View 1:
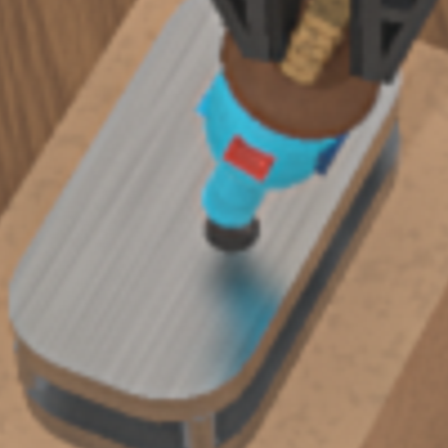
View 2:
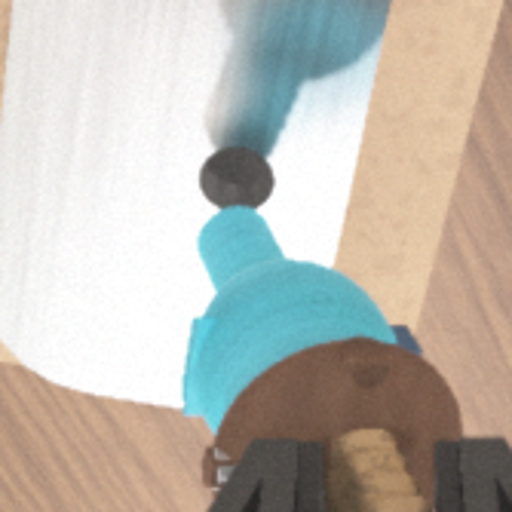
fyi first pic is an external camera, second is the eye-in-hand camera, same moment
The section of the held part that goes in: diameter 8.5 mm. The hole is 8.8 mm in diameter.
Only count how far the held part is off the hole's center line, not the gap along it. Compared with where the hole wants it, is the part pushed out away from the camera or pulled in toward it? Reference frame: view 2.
Pushed out

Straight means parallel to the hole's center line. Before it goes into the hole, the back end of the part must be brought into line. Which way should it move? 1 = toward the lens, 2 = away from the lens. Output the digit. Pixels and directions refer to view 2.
2

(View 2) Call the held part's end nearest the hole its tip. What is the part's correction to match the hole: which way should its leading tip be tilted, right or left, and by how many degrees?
Right, 18 degrees
